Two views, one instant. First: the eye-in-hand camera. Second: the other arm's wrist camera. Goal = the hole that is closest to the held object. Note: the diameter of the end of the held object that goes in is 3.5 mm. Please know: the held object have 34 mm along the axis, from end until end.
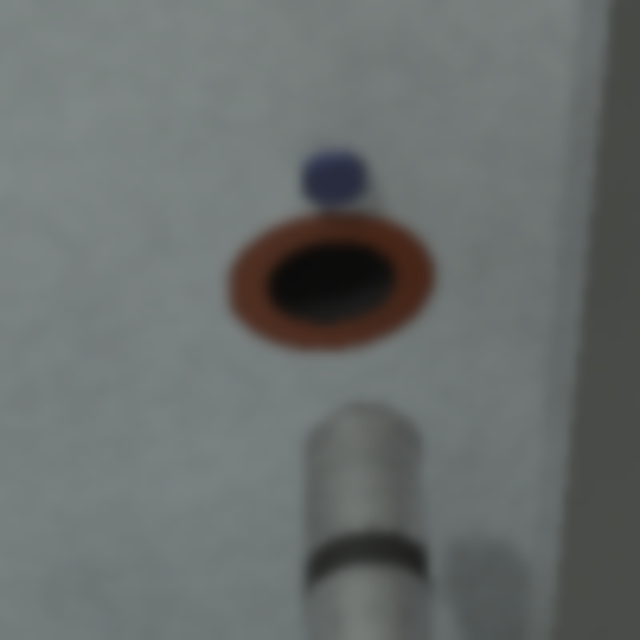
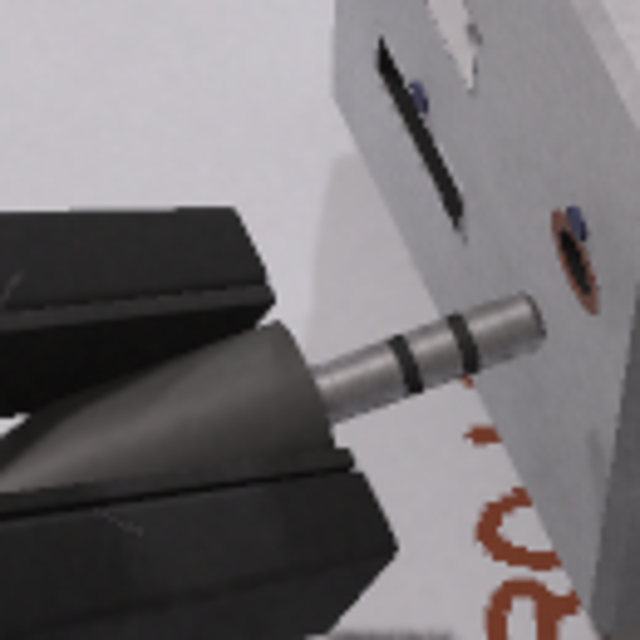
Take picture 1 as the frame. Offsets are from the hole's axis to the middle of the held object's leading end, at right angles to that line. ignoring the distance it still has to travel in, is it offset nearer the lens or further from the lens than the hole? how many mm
further from the lens, 3 mm
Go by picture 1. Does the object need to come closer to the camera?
Yes.
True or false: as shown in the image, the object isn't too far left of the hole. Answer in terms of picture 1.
True
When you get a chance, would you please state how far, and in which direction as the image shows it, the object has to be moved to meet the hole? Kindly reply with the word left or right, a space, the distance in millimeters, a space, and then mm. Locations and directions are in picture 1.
left 1 mm
